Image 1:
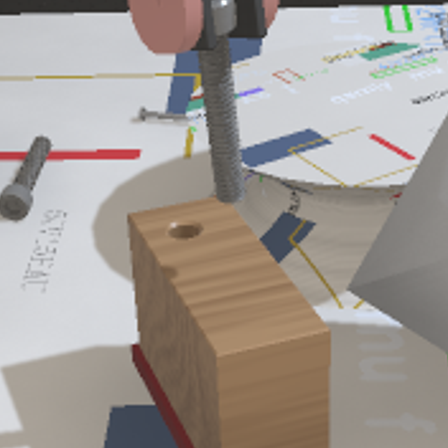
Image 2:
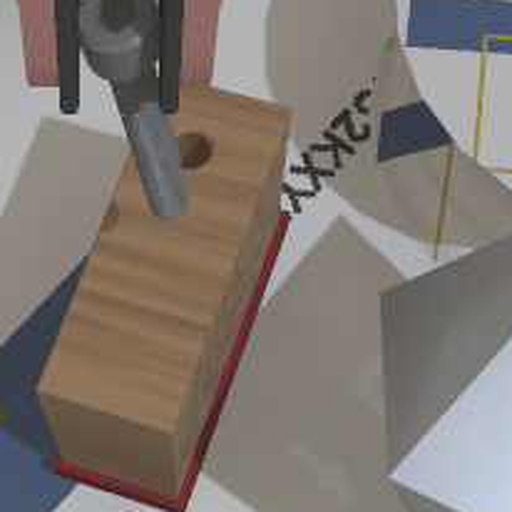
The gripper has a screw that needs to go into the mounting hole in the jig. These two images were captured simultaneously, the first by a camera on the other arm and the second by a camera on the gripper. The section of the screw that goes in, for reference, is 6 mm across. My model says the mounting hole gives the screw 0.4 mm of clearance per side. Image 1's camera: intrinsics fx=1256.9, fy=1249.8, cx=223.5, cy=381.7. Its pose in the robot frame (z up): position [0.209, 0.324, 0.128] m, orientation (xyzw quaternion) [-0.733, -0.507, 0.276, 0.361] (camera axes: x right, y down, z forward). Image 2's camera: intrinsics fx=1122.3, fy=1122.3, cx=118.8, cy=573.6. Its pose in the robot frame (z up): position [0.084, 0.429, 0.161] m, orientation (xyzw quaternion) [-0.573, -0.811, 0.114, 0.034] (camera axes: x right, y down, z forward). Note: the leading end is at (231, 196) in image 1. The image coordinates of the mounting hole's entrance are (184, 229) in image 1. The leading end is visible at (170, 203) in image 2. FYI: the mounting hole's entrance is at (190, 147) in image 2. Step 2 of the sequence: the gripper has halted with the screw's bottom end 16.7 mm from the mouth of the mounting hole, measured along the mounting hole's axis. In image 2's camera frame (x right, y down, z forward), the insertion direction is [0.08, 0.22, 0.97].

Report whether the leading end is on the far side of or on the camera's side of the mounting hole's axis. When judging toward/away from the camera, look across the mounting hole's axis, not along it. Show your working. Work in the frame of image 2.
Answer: Image 2: leading end at (170, 203), mounting hole at (190, 147)
Image 1: leading end at (231, 196), mounting hole at (184, 229)
Let g be the gap along the axis, d the offset away from image 2's camera, and s the offset to the right in image 2
s ≈ -3.4 mm
In image 2 it looks -7.4 mm out along the axis: 0.56 g + 0.83 d + 0.01 s = -7.4
In image 1 it looks 5.9 mm out along the axis: 0.88 g + 0.38 d + 0.3 s = 5.9
Solving: g = 16.5 mm, d = -20.0 mm
So: camera's side
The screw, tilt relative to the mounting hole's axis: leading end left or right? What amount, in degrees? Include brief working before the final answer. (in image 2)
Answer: Leading end at (170, 203)
30 mm back along its center line: (133, 76)
If it were straight, that would be at (162, 66)
The difference has a component of 29.2 px left
At about 8.38 px/mm, that's 29.2 / 8.38 = 3.5 mm
Its top leans asin(3.5 / 30) = 7° that way, so its leading end points right
So: 7 deg right
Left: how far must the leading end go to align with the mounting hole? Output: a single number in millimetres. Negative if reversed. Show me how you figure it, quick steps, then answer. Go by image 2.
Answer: Leading end at (170, 203), mounting hole at (190, 147)
Gap along the axis ≈ 16.7 mm
Pushed straight in, it lands at (173, 260)
Its miss has a component of 21.2 px left
Scale that way ≈ 6.2 px/mm
Offset = 21.2 / 6.2 = 3.4 mm
So: -3.4
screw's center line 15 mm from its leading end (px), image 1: (222, 128)
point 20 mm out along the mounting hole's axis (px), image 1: (178, 143)
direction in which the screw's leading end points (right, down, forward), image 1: [0.10, 0.74, 0.66]
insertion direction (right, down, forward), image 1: [0.04, 0.81, 0.59]
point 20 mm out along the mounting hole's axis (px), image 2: (188, 66)
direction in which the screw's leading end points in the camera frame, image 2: [0.19, 0.19, 0.96]
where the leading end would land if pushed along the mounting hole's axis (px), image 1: (233, 269)
